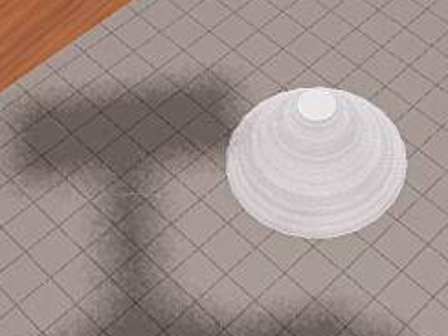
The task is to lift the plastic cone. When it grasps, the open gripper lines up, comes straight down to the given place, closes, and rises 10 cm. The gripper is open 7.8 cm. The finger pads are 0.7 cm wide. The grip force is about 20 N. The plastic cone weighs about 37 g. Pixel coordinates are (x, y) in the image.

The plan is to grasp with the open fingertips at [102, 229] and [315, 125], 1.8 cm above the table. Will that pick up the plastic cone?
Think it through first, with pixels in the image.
Way in: a finger hits the plastic cone at [330, 105].
Answer: No
